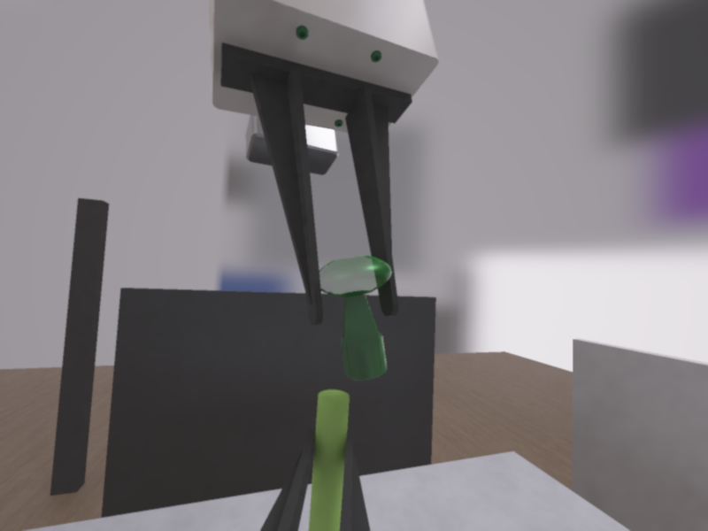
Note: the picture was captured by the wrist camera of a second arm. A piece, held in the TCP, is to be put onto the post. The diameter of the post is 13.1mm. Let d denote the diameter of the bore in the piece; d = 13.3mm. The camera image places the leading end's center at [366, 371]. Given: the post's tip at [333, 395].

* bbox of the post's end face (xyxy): [318, 389, 349, 401]
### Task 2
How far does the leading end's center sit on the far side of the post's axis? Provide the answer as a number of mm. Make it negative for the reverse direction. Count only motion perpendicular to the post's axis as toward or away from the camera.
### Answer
-2.3
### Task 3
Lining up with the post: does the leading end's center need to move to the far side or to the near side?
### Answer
far side
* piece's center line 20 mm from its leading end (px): [359, 323]
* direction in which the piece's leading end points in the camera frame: [0.14, 0.99, 0.04]
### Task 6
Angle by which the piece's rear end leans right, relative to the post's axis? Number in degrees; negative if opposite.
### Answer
-12
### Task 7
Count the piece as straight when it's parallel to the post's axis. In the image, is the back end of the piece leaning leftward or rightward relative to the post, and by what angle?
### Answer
Leftward, 12°
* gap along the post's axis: 11.6 mm
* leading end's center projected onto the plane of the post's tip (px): [364, 399]
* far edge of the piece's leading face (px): [365, 363]
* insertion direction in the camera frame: [-0.07, 1.00, -0.06]
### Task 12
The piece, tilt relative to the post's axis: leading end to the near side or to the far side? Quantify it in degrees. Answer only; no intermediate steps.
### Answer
6° to the far side
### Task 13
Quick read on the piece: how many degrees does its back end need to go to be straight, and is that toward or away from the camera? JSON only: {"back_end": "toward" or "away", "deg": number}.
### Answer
{"back_end": "away", "deg": 6}
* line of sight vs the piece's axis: 68°
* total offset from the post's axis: 13.0 mm
